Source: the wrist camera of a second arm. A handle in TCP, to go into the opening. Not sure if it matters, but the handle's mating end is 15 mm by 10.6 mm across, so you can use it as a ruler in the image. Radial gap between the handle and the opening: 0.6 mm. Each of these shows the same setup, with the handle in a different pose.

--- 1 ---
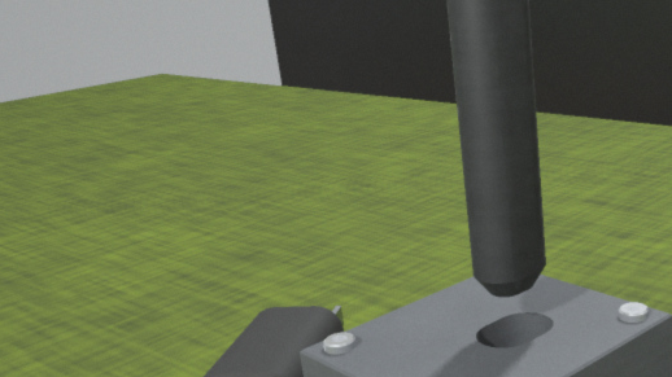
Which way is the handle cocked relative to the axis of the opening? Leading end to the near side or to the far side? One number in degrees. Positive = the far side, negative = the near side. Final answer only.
0

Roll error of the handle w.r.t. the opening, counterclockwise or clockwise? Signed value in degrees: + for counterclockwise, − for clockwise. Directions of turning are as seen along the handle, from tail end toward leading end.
0

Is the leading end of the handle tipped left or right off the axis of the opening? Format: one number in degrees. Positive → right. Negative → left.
0

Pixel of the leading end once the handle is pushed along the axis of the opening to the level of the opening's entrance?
(515,329)

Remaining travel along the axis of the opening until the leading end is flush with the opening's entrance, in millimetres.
8.7 mm

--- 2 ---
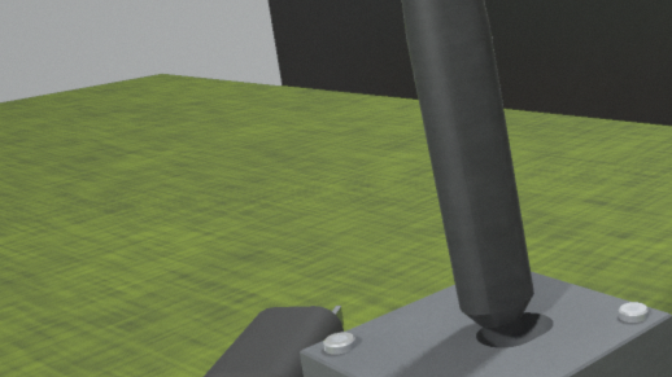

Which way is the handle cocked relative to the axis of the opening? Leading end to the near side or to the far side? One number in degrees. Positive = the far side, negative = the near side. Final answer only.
-1

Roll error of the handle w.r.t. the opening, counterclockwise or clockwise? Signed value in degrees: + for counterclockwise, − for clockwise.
-18

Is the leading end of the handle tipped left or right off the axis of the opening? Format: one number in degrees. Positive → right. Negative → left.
5

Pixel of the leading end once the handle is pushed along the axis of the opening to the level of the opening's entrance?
(501,324)

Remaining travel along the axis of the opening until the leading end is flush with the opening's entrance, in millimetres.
1.3 mm

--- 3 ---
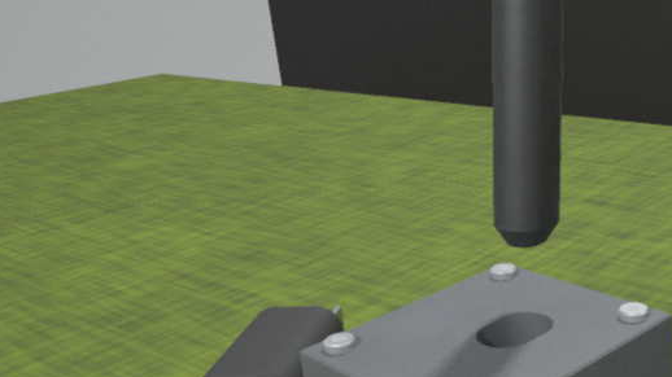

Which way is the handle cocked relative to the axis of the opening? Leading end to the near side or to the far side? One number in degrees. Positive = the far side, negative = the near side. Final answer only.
-4

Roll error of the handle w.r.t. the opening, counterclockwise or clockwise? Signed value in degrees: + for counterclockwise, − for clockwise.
11

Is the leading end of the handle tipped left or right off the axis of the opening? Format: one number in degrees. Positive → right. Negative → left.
-4

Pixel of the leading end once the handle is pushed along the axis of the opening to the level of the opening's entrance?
(531,305)

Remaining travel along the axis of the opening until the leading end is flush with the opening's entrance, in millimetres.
13.9 mm

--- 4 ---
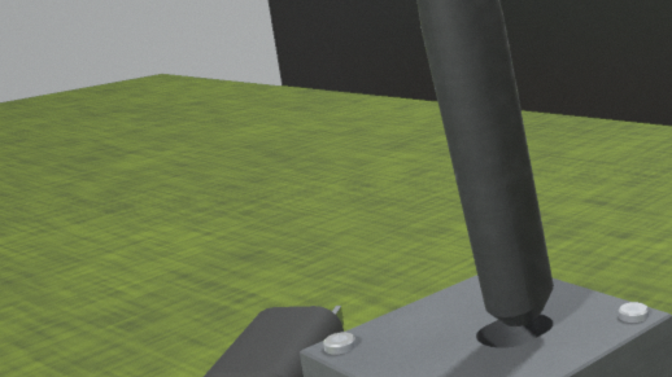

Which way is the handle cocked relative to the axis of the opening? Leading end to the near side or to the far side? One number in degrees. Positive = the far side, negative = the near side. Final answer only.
6

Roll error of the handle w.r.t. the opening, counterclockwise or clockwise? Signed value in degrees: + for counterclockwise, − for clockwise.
10

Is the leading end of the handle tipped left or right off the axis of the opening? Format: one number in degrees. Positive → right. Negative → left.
6

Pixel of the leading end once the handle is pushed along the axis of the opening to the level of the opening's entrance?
(524,333)

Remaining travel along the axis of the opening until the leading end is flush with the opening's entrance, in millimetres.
4.0 mm

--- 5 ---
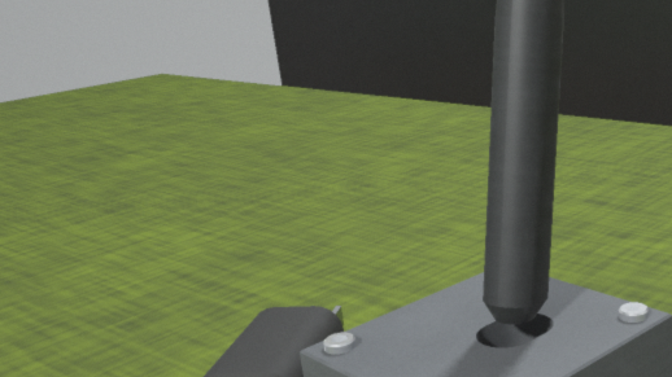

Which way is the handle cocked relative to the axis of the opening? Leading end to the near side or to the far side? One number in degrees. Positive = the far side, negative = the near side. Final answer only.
-9

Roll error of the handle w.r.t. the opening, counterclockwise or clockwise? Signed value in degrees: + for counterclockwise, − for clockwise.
19

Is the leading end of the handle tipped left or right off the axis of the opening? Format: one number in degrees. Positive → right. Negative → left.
-7

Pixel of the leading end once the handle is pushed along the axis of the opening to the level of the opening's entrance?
(515,328)

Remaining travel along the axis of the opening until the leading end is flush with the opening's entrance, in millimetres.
2.1 mm

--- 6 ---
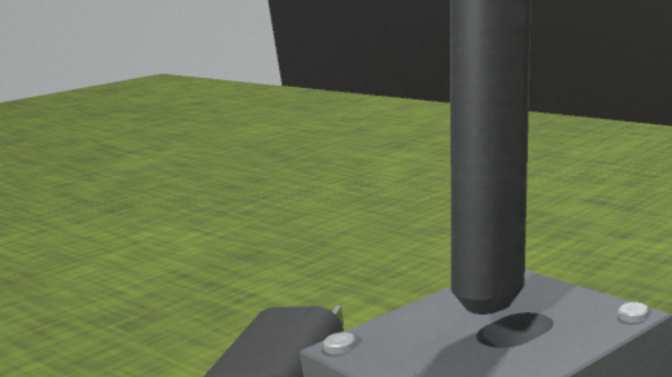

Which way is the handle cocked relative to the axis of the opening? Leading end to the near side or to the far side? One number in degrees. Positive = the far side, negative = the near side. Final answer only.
-3

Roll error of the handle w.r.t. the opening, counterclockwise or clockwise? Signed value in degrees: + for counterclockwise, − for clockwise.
0

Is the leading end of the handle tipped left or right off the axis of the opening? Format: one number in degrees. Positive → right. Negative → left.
-5

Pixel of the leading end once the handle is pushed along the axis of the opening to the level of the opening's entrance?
(490,333)

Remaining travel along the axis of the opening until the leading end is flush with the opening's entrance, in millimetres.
5.7 mm

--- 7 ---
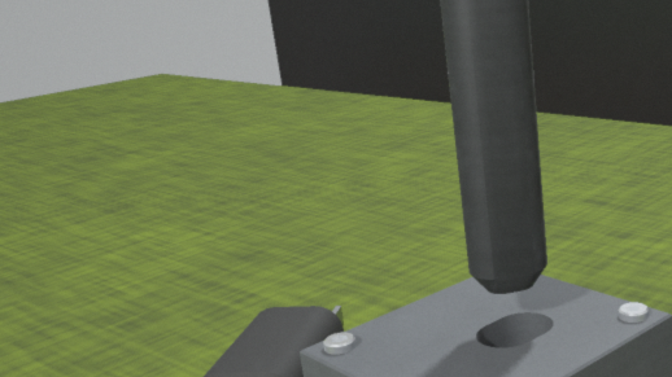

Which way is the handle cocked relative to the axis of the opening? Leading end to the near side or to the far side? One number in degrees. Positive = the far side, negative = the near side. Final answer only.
-1

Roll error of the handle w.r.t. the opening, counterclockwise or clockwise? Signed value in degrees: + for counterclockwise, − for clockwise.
-30

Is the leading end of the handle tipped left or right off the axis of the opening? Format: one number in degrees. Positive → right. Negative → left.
0

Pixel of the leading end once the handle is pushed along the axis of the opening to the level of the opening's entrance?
(513,328)

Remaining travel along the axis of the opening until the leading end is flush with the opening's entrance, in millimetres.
8.9 mm

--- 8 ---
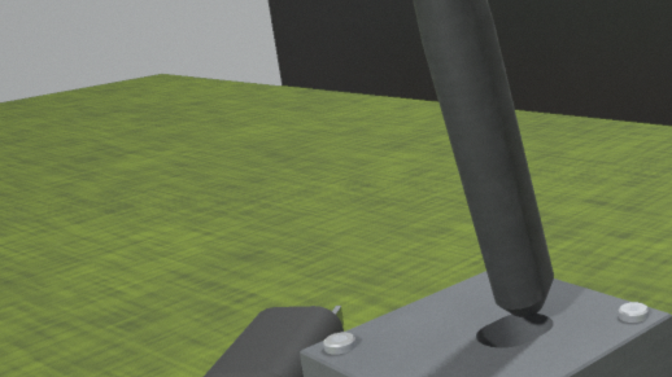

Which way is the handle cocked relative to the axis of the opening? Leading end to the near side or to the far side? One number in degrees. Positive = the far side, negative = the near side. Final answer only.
9

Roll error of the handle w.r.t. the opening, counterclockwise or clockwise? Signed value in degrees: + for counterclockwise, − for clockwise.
26

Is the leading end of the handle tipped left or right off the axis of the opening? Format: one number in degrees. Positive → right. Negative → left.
9

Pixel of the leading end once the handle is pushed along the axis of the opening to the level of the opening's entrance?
(530,317)

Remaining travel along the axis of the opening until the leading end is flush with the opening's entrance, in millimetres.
3.1 mm
